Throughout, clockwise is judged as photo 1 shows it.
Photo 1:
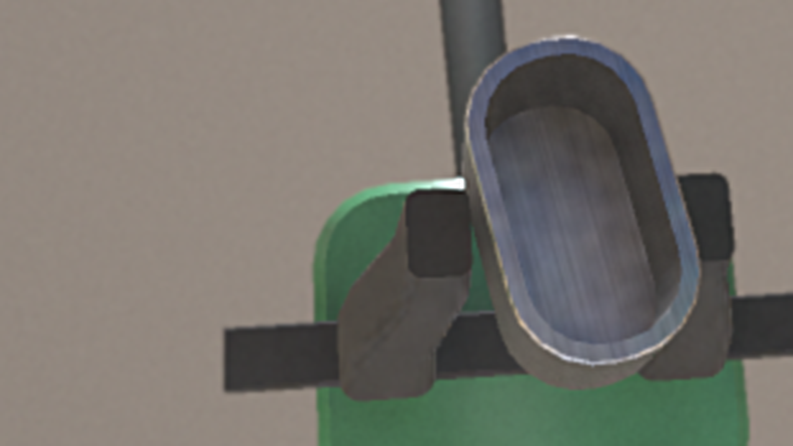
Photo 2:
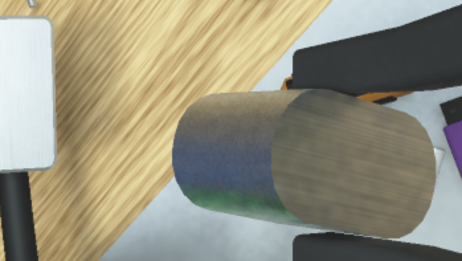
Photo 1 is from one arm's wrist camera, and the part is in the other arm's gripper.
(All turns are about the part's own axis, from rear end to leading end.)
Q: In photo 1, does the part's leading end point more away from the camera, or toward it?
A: Toward

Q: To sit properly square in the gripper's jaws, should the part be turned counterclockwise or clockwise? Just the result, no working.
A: Clockwise
